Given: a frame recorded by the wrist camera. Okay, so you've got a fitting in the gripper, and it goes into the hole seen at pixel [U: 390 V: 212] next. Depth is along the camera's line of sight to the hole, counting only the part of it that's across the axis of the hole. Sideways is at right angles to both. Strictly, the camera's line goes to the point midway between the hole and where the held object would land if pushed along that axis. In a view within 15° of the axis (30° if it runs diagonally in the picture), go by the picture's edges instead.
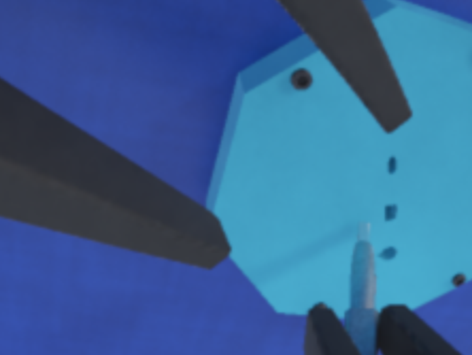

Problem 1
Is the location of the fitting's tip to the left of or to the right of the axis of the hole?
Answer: Left
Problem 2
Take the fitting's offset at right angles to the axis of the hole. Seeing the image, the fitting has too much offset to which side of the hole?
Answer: The left
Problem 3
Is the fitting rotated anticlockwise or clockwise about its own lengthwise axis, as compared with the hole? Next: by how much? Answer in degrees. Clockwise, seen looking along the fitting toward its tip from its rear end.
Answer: Can't tell exactly from this view: somewhere between 7 degrees clockwise and 30 degrees anticlockwise. A closer look or another angle would help.
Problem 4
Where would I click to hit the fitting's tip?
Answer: (363, 228)
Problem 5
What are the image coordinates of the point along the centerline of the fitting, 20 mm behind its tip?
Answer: (362, 276)
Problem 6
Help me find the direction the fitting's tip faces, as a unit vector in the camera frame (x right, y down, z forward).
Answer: [0.26, -0.62, 0.74]
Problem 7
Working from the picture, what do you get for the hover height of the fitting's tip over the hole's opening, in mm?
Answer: 1.3
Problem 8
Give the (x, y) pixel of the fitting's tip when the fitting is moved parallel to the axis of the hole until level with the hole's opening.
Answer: (362, 225)
